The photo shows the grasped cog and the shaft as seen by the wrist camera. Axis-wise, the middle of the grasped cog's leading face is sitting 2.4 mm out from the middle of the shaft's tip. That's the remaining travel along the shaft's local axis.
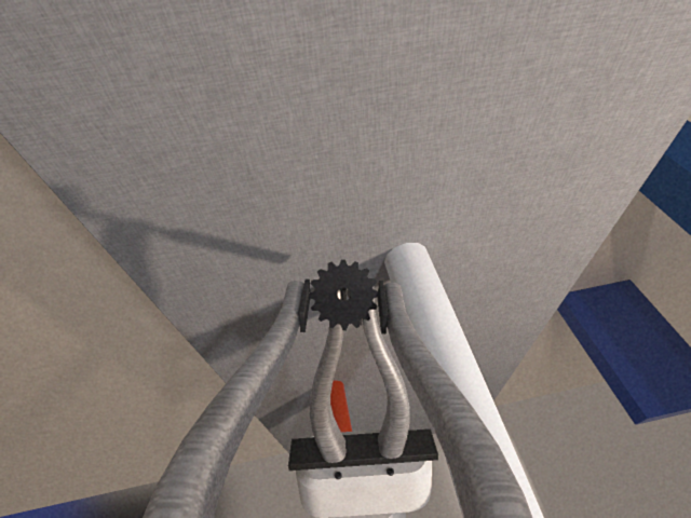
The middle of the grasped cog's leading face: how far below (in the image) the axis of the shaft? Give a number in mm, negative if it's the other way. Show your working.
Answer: Leading end at (344, 293), shaft at (351, 292)
Gap along the axis ≈ 2.4 mm
Pushed straight on, it lands at (344, 292)
Its miss has a component of 0.4 px down in the image
Scale that way ≈ 2.15 px/mm
Offset = 0.4 / 2.15 = 0.2 mm
So: 0.2

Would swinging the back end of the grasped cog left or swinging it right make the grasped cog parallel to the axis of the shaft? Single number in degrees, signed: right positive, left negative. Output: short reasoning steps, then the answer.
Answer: Leading end at (344, 293)
10 mm back along its center line: (343, 295)
If it were straight, that would be at (344, 295)
The difference has a component of 0.7 px left
At about 2.32 px/mm, that's 0.7 / 2.32 = 0.3 mm
Its back end leans asin(0.3 / 10) = 2° that way, so its leading end points right
So: 2
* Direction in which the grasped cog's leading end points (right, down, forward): [0.03, 0.01, 1.00]
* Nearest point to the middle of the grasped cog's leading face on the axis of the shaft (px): (352, 292)
